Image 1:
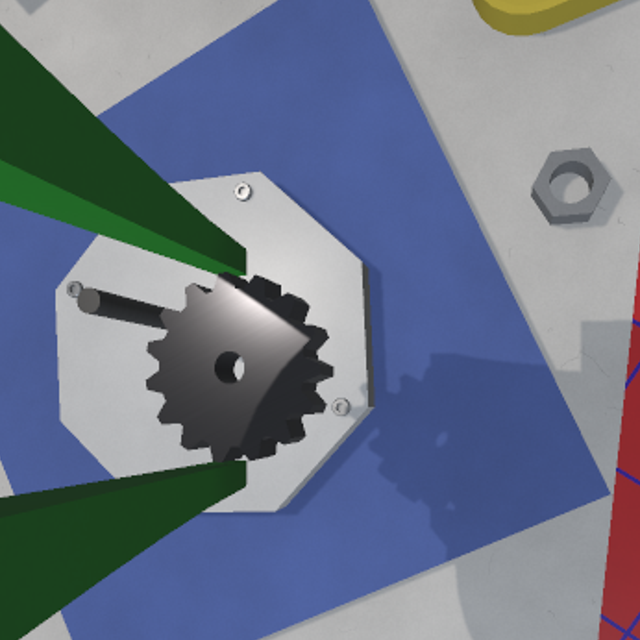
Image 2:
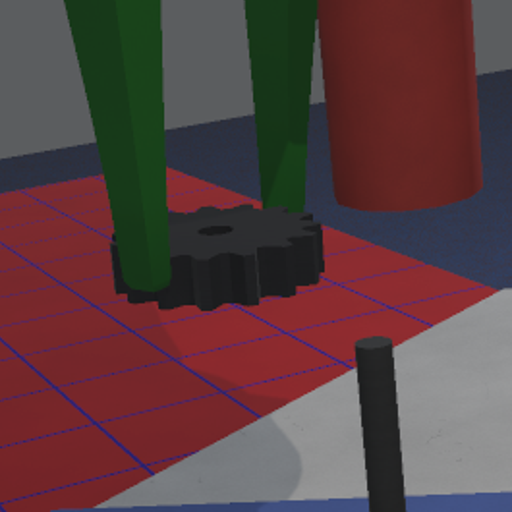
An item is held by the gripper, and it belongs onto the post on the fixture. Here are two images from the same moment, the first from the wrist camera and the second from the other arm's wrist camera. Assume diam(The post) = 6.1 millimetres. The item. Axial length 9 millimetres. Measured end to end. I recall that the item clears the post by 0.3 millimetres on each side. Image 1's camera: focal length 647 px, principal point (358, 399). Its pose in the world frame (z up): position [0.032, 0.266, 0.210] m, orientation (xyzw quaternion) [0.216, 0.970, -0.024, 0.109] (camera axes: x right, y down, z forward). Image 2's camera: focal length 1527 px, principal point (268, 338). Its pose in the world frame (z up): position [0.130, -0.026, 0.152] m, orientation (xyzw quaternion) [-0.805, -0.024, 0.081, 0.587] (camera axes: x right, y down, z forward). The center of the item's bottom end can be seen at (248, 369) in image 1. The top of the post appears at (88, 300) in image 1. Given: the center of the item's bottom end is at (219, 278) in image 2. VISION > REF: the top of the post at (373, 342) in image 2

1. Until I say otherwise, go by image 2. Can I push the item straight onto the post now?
Not yet. Shift the item 24.9 mm right and 36.7 mm toward the camera. Then slide it straight on.
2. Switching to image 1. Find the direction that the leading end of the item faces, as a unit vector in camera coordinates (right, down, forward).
[0.26, 0.00, 0.97]
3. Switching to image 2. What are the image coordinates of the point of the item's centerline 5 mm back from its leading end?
(217, 252)
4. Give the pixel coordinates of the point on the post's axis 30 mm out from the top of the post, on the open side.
(357, 157)
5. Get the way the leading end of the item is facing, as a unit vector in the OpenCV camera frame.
[0.07, 0.95, 0.32]
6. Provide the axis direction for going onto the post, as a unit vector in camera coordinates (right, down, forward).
[0.10, 0.95, 0.30]
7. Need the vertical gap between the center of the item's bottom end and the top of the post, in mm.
3.3 mm
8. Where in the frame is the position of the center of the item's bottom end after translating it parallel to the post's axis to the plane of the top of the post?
(221, 295)
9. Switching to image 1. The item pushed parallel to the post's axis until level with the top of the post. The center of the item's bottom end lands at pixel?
(254, 370)
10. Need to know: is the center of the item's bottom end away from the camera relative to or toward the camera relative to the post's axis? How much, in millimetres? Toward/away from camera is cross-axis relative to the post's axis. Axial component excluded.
toward, 43.6 mm
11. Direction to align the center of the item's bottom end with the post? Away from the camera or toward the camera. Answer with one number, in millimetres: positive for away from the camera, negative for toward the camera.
43.6
